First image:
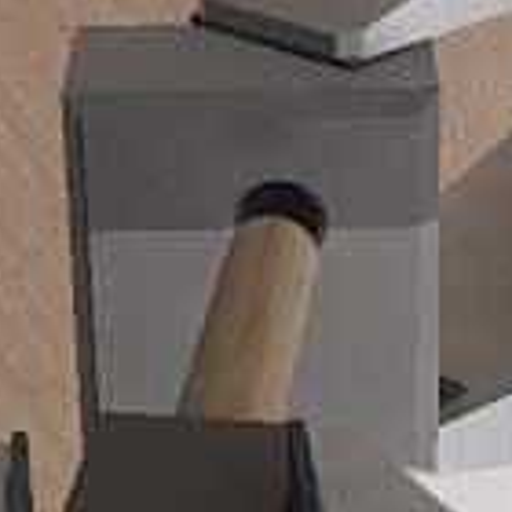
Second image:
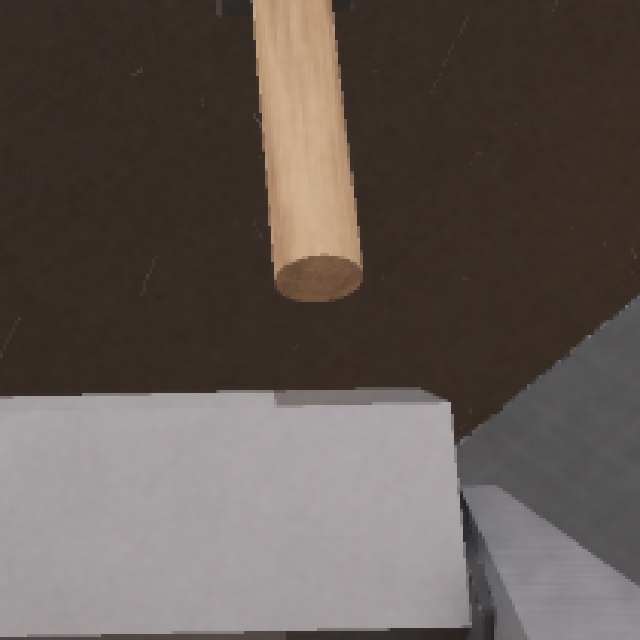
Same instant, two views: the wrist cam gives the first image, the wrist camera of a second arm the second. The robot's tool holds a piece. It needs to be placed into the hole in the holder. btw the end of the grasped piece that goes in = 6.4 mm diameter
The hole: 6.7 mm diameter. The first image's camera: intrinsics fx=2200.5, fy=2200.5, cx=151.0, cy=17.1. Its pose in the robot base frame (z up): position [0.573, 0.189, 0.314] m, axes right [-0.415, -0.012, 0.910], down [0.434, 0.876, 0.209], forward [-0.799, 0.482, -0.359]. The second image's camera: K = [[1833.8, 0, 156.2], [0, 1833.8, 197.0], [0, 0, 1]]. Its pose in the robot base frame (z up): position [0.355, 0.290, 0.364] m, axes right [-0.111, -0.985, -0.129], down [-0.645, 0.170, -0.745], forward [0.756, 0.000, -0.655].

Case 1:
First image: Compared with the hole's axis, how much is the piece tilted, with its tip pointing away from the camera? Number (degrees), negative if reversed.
-1.3
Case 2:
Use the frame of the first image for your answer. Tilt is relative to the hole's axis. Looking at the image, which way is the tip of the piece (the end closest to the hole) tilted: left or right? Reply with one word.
right
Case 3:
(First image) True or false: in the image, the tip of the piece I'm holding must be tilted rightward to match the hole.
False
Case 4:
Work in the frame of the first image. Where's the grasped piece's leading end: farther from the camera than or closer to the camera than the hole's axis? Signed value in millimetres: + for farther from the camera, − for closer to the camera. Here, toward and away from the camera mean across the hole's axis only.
-3.8
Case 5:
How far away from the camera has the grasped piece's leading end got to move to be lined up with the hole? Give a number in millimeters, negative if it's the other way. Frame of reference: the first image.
+3.8
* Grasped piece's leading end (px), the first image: (272, 256)
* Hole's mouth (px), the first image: (276, 223)
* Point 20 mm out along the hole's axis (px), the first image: (276, 352)
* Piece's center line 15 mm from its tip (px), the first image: (242, 365)
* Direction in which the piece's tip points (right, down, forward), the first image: [0.18, -0.37, 0.91]
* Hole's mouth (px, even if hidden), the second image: (275, 448)
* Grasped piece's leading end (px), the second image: (319, 279)
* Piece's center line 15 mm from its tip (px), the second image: (303, 116)
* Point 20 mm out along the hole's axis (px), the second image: (262, 194)
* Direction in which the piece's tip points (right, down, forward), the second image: [0.03, 0.82, -0.57]
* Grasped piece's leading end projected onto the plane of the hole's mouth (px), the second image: (329, 448)
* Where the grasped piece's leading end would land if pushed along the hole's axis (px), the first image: (273, 178)
